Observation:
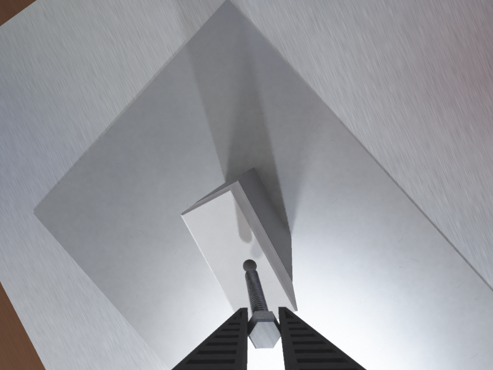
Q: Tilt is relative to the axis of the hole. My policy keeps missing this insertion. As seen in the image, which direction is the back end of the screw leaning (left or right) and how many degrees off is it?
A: Right, 9 degrees
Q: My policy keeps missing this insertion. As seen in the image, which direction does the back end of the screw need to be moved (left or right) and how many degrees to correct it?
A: Left, 9 degrees
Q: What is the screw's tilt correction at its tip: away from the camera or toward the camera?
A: The tip needs 2° toward the camera.
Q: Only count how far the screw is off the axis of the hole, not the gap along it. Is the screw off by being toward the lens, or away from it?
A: Away from the lens, 1.4 mm.
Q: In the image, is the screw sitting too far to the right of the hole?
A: Yes
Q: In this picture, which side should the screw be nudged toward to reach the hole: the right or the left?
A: It should be nudged toward the left.
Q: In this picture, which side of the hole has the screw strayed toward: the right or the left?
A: It has strayed toward the right.
